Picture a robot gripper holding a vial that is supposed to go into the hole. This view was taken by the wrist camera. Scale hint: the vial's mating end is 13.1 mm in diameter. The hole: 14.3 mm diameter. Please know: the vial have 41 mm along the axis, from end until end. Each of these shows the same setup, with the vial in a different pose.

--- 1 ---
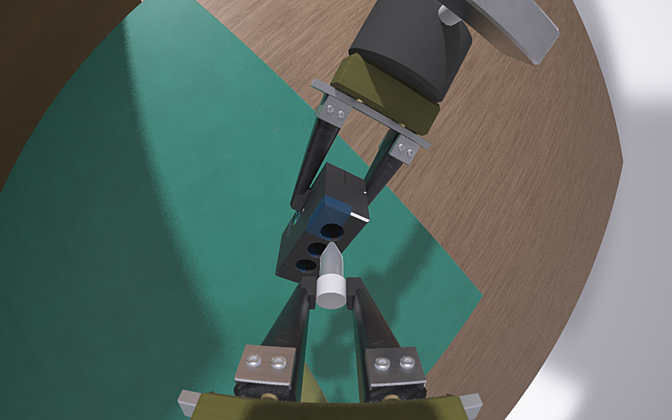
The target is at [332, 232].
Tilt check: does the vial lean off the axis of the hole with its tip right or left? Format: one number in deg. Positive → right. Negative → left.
0.0
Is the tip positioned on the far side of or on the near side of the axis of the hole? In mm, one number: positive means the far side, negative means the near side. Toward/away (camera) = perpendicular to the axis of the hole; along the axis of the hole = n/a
0.0
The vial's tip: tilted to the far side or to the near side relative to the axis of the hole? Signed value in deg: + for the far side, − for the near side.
0.0
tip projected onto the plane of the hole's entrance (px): [332, 232]
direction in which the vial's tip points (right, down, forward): [0.00, -0.64, 0.77]

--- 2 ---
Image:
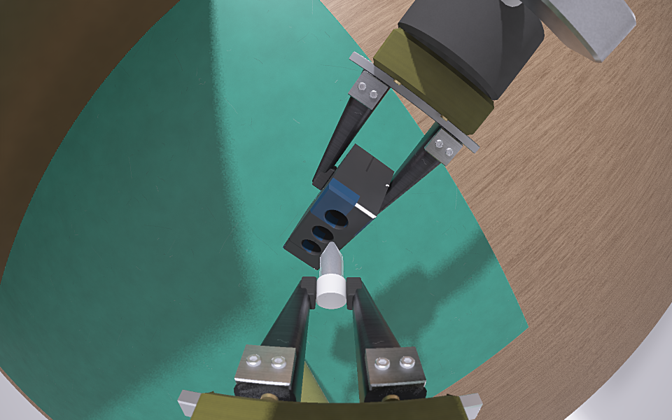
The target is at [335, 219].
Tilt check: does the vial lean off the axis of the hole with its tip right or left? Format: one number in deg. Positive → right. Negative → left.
-18.5
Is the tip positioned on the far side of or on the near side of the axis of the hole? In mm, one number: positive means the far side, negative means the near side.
+15.1
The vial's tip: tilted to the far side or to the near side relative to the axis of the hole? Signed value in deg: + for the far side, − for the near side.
+11.4
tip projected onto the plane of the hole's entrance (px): [335, 237]
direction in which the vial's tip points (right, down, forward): [0.00, -0.64, 0.77]

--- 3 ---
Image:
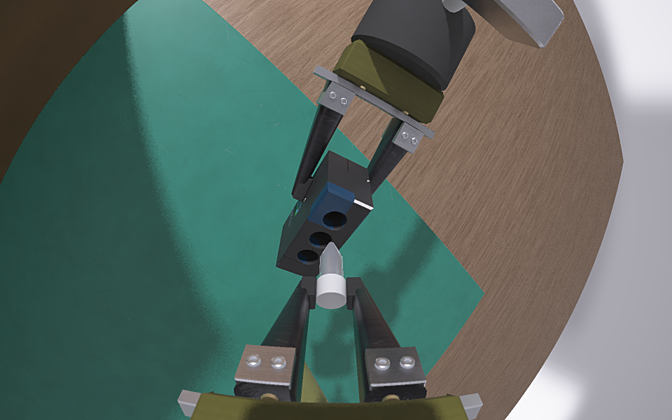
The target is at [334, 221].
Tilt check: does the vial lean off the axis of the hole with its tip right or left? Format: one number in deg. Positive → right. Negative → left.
-0.5
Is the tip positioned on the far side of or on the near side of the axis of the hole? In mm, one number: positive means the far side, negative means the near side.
+9.2
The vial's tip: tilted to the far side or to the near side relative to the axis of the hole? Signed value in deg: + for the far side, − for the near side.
+0.5
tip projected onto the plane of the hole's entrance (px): [331, 232]
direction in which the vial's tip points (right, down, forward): [-0.01, -0.63, 0.78]

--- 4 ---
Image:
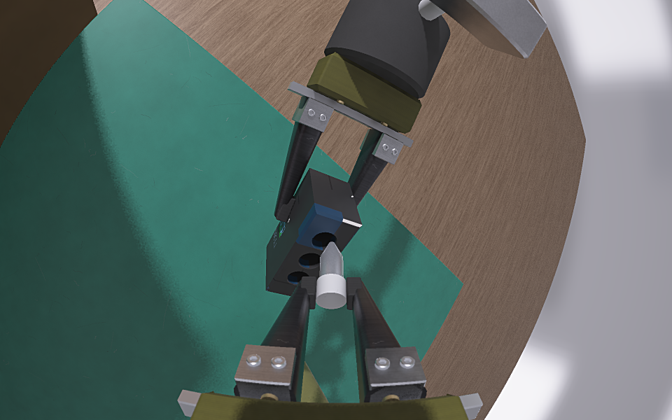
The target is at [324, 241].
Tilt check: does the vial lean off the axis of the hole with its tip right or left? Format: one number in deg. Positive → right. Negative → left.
+8.1
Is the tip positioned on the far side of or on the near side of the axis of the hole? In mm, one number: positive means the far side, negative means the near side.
+2.1
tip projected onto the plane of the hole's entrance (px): [331, 242]
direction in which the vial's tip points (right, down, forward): [0.00, -0.64, 0.77]

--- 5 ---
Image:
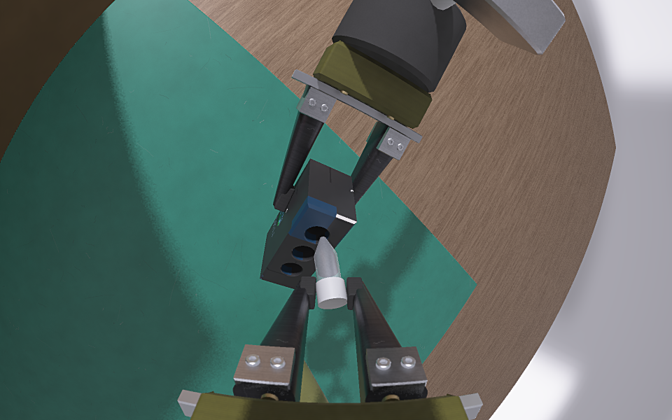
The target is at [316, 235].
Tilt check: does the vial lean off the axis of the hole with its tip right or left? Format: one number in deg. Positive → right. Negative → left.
-7.3
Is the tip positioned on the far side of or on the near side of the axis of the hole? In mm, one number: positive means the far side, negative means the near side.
+1.1
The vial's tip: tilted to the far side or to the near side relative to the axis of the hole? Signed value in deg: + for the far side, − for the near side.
-9.3
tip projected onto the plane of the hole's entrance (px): [322, 236]
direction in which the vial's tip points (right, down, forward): [-0.15, -0.78, 0.61]

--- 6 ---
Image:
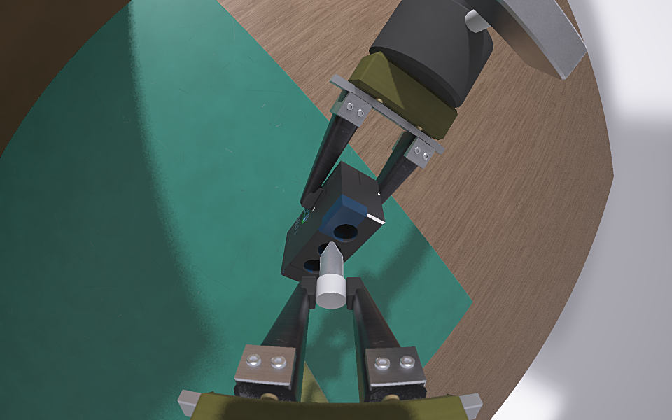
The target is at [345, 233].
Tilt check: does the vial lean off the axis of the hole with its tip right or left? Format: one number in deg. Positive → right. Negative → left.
0.0
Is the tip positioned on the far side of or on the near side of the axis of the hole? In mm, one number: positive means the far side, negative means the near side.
+3.2
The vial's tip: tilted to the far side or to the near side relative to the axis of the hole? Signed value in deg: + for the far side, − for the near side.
0.0
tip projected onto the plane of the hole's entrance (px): [331, 237]
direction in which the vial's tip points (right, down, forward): [0.00, -0.64, 0.77]
